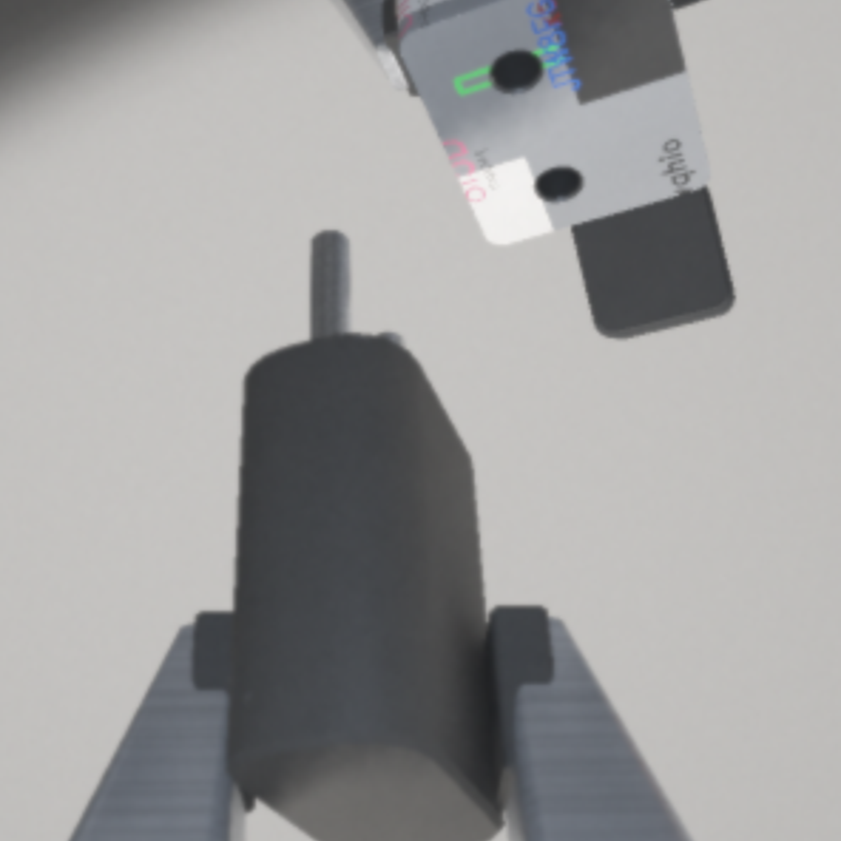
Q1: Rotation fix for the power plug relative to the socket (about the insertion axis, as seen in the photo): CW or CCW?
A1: CCW

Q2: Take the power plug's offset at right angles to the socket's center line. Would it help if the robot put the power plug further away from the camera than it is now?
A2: No

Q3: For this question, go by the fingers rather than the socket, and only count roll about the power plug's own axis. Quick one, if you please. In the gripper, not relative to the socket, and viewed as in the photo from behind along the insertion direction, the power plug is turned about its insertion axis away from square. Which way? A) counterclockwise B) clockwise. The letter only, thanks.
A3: A

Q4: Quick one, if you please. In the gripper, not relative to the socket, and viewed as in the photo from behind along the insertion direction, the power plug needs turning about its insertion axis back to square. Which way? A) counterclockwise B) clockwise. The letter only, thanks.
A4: B

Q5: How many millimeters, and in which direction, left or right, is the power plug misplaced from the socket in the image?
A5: 22.4 mm, left

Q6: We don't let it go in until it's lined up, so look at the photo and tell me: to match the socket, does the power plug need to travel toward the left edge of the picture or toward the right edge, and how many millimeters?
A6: Toward the right edge, 22.4 mm
